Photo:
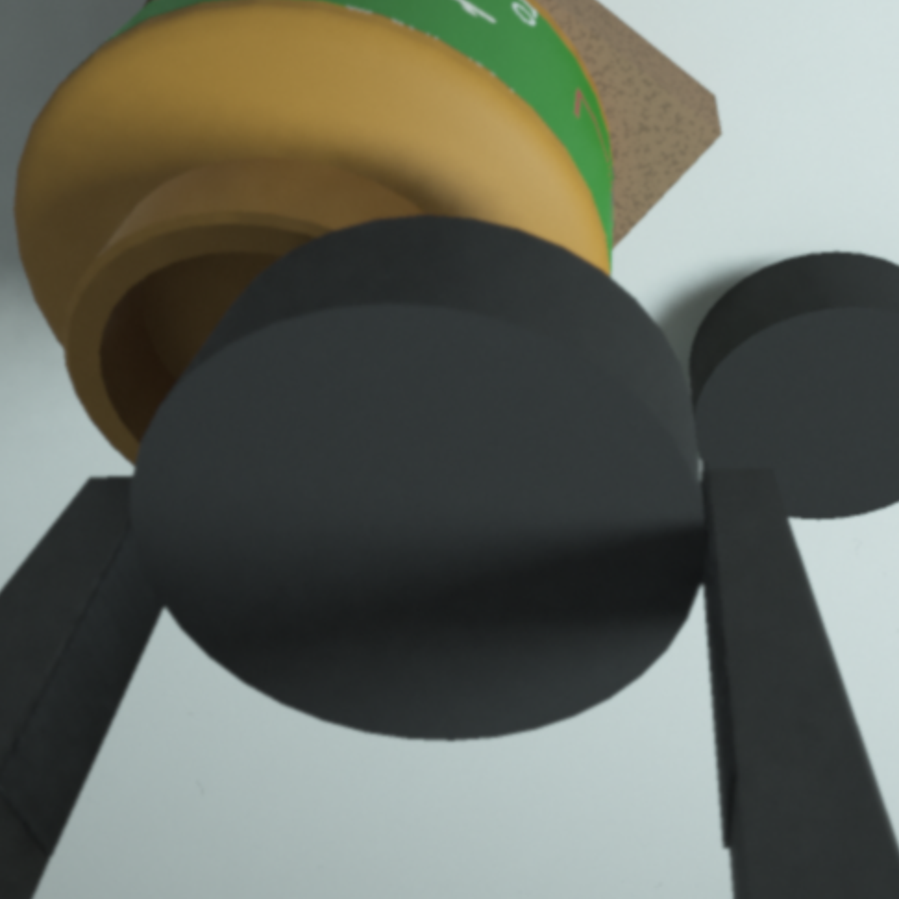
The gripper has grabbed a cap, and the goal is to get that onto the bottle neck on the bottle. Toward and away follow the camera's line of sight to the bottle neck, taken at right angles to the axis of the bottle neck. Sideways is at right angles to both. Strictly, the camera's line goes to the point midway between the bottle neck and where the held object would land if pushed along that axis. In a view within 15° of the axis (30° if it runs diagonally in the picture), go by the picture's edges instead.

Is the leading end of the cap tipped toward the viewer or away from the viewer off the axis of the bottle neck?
away
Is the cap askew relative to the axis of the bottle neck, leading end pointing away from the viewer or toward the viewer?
away
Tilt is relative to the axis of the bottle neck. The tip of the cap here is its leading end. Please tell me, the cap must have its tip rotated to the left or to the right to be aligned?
To the left.
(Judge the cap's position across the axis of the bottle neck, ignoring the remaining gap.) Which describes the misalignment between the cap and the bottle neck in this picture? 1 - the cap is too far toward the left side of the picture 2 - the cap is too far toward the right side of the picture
2
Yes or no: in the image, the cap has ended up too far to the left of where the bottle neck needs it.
No
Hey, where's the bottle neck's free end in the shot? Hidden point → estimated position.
(278, 395)
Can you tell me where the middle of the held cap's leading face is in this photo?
(451, 438)
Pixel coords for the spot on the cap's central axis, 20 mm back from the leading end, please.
(424, 551)
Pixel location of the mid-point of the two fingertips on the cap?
(439, 503)
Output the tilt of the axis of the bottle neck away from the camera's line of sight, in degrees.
44°
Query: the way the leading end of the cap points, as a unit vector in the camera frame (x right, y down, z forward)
[-0.01, -0.50, 0.86]
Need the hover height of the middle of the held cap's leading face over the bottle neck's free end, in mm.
7.1 mm
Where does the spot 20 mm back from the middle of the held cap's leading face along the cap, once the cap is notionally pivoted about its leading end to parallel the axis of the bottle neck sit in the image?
(425, 567)
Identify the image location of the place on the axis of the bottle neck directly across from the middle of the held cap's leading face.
(261, 434)
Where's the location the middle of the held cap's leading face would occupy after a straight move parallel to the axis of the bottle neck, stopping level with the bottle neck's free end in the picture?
(459, 400)
